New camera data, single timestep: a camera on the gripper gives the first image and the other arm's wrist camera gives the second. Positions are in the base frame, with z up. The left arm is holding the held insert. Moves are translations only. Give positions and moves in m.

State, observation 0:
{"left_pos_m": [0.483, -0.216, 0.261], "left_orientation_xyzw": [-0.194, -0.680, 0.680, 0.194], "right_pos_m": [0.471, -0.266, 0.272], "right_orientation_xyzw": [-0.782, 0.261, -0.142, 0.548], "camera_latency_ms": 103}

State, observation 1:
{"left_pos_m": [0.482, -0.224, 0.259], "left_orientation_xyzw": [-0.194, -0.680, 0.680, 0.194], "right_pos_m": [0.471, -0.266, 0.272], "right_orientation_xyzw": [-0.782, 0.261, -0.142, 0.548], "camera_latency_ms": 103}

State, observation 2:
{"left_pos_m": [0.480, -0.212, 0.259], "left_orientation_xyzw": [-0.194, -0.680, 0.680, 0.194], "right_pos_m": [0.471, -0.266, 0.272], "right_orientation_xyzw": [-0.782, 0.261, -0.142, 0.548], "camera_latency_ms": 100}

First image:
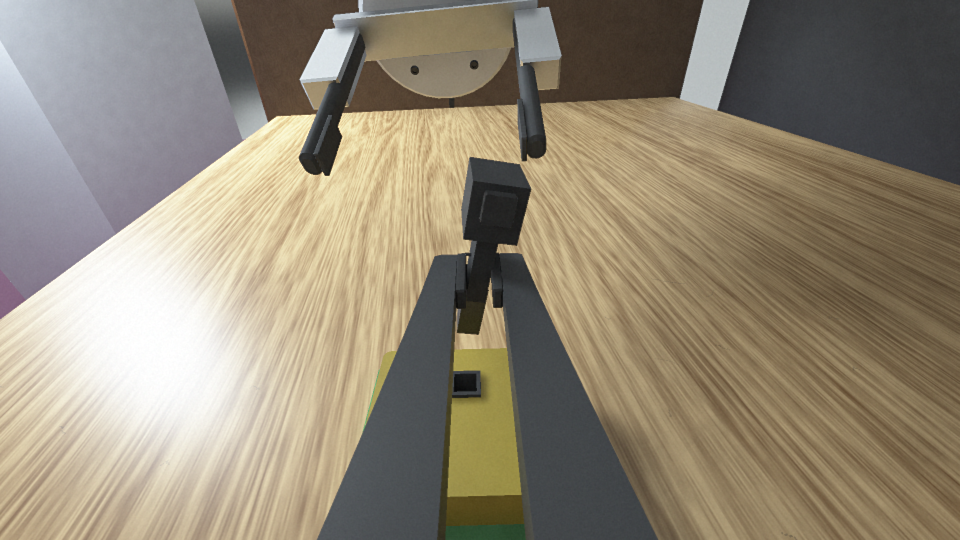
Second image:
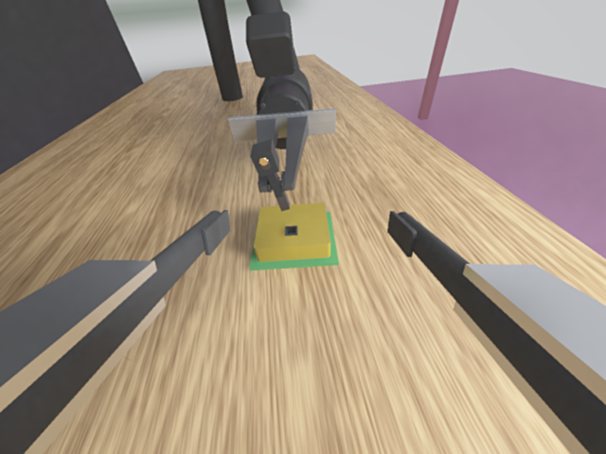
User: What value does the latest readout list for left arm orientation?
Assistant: [-0.194, -0.680, 0.680, 0.194]

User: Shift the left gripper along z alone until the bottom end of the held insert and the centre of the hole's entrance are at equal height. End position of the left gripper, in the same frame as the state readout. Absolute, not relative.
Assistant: [0.480, -0.212, 0.236]

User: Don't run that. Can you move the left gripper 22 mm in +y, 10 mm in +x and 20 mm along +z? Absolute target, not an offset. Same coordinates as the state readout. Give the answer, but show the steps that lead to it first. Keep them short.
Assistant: Now at [0.480, -0.212, 0.259]
Move by [0.010, 0.022, 0.020]
x: 0.480 + 0.010 = 0.490
y: -0.212 + 0.022 = -0.190
z: 0.259 + 0.020 = 0.279
Answer: [0.490, -0.190, 0.279]
